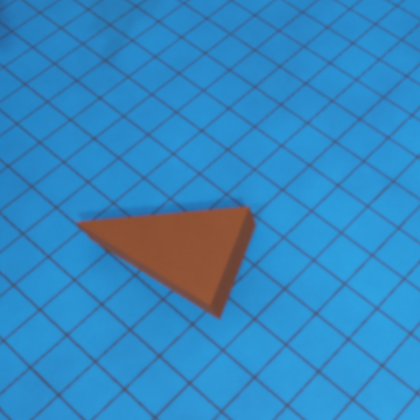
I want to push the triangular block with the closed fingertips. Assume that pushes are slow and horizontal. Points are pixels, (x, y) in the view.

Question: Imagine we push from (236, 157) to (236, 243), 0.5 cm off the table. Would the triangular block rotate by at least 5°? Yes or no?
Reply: Yes
